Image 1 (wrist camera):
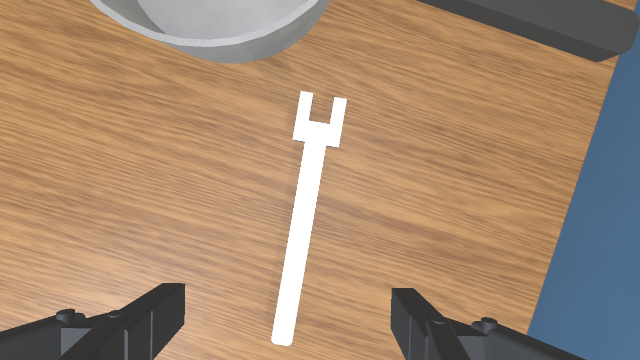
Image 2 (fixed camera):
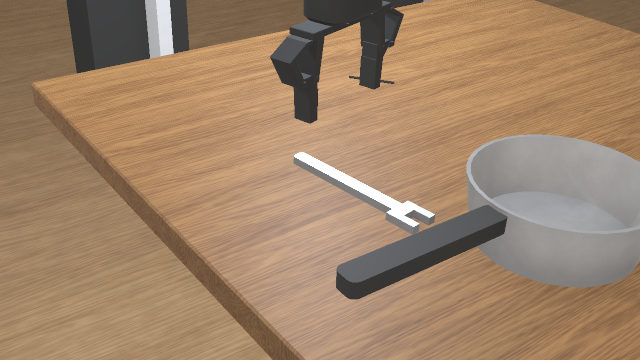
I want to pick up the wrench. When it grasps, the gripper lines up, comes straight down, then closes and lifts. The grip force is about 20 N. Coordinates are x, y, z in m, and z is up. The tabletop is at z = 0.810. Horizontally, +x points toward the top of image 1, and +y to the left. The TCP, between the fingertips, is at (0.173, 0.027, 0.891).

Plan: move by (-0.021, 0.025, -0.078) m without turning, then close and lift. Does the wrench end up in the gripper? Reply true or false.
true
